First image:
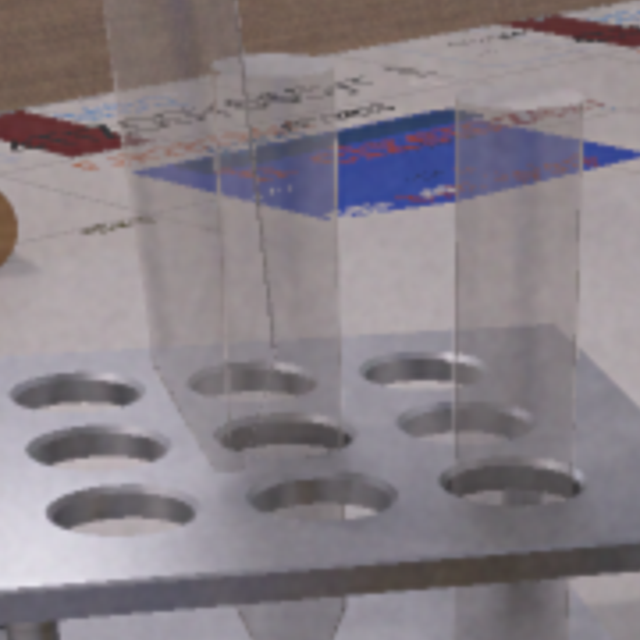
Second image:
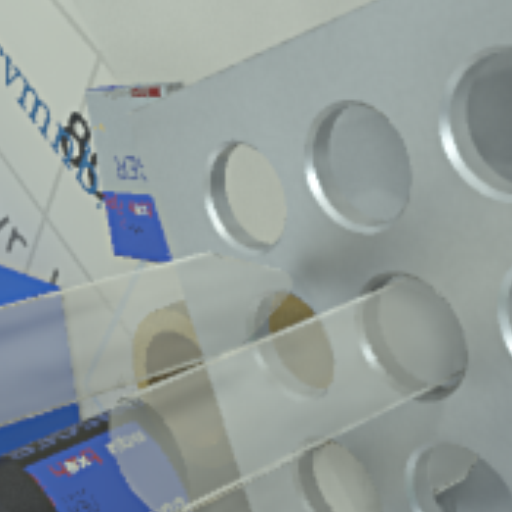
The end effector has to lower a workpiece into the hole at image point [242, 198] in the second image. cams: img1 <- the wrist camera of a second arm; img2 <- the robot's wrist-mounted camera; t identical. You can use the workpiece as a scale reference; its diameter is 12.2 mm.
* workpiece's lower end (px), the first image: (228, 468)
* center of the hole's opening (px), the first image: (123, 509)
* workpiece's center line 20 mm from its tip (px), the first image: (203, 265)
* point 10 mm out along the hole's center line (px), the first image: (116, 409)
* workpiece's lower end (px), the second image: (283, 282)
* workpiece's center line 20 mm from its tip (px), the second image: (155, 320)
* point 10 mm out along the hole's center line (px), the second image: (182, 219)
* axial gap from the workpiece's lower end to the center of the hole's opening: 1.8 mm
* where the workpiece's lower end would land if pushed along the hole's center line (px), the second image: (294, 278)
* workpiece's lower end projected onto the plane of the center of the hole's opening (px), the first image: (229, 485)
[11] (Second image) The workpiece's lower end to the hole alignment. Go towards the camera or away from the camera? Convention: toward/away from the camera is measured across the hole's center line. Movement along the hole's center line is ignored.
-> away
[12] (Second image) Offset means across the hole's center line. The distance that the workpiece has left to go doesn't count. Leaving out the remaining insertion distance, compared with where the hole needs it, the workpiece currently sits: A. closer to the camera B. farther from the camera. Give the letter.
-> A
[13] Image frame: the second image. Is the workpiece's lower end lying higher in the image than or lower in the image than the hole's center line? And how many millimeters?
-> 11.6 mm lower
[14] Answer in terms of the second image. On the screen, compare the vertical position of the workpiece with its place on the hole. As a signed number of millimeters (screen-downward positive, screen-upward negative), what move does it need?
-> -11.6 mm
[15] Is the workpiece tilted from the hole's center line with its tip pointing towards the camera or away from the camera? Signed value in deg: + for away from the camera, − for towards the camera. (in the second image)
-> 2
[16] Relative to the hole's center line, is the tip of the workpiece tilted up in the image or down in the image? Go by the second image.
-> down
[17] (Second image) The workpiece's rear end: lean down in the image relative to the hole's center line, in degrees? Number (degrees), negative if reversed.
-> -4
